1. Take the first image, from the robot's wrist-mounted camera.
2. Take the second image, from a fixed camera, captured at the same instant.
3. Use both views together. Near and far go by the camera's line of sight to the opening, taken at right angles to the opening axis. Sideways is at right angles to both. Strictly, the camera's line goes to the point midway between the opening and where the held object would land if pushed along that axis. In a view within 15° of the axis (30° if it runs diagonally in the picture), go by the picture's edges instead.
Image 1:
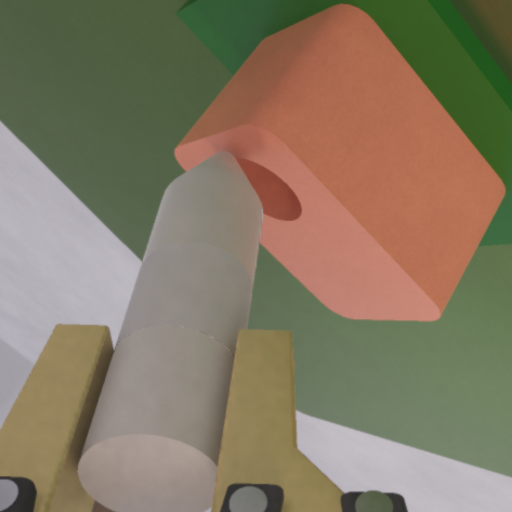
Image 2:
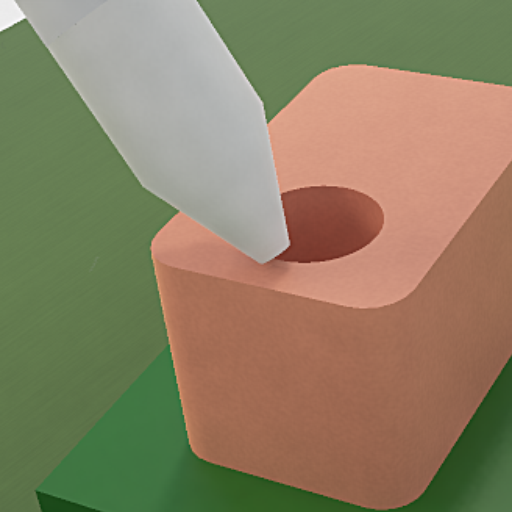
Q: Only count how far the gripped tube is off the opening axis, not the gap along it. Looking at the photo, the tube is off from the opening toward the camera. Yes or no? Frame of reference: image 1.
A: Yes
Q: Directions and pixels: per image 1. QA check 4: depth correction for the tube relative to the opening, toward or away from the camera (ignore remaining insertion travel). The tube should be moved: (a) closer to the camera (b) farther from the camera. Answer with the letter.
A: b
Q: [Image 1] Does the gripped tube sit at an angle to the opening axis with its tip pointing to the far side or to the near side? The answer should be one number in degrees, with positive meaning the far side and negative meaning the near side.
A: +32
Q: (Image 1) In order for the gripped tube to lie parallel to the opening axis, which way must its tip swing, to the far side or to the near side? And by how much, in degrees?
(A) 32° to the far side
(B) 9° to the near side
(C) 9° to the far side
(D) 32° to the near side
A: D
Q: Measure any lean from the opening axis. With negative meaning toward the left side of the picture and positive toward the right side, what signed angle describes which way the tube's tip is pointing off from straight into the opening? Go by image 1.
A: -14°
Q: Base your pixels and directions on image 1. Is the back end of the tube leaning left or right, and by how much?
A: Right, 14°
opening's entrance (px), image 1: (261, 190)
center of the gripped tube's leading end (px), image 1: (224, 160)
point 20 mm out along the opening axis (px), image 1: (211, 260)
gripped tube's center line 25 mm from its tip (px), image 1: (207, 233)
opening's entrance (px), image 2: (314, 222)
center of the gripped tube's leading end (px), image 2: (275, 253)
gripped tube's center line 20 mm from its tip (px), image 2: (193, 131)
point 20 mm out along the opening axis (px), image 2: (300, 96)
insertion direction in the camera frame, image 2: [0.09, 0.74, 0.67]
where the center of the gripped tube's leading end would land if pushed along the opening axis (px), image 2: (276, 263)
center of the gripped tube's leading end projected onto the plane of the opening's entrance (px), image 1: (228, 155)
